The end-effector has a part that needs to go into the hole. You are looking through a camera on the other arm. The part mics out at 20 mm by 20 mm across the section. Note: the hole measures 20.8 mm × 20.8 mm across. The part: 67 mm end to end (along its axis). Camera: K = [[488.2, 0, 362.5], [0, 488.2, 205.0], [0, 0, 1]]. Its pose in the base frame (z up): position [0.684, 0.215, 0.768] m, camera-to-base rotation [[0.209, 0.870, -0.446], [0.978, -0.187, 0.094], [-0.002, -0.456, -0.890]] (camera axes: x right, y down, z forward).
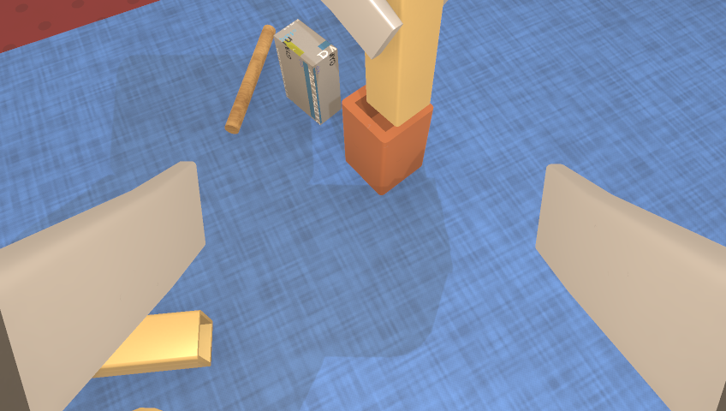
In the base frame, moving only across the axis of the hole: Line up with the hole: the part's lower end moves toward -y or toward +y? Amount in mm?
3.1 mm -y
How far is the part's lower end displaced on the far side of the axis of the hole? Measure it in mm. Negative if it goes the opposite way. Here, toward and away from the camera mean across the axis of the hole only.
-4.2
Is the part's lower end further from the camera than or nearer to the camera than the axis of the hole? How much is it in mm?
4.2 mm nearer
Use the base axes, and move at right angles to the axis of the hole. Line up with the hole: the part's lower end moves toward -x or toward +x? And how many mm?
5.3 mm -x
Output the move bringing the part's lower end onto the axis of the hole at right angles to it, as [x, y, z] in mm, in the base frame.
[-5.3, -3.1, 0.0]
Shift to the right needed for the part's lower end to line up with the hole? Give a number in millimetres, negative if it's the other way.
-4.6
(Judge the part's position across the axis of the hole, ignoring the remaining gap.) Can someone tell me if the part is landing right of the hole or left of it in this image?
It's landing right of it.
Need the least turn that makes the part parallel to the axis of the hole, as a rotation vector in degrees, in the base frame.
[-1, 2, 0]
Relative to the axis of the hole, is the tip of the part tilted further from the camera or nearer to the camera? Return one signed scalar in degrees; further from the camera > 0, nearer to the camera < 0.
-1.7
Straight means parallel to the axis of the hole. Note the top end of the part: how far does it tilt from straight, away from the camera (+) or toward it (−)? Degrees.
1.7°
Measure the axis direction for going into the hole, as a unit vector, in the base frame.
[0.00, 0.00, -1.00]
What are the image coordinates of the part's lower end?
[398, 101]
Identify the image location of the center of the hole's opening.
[387, 104]
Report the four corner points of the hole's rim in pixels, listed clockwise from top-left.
[354, 102], [389, 79], [420, 106], [385, 131]
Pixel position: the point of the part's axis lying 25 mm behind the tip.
[400, 57]
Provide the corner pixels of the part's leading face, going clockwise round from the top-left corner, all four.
[365, 100], [399, 76], [431, 102], [396, 127]
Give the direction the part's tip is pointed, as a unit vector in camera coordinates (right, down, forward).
[0.03, 0.48, 0.87]
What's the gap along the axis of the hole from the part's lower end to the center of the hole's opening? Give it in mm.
7.9 mm
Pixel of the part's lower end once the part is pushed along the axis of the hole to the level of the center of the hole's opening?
[397, 113]
